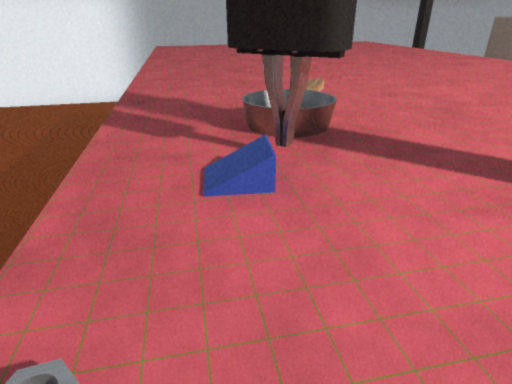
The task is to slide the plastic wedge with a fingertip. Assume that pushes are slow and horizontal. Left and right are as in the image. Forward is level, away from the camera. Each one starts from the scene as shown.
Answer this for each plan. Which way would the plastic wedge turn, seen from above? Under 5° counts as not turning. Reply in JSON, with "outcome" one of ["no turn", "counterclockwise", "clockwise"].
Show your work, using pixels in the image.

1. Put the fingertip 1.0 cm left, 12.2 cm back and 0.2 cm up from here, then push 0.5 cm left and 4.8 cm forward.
Center of mass: [246, 168]
Path: [282, 197] to [271, 170]
Looking along the push, its line passes 2.0 cm right of the center of mass.
Pushing on the right turns it counterclockwise.
Answer: {"outcome": "counterclockwise"}

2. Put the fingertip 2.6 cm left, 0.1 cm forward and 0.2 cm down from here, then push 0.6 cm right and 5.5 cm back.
Center of mass: [246, 168]
Path: [258, 146] to [266, 166]
Looking along the push, its line passes 1.8 cm left of the center of mass.
Pushing on the left turns it clockwise.
Answer: {"outcome": "clockwise"}
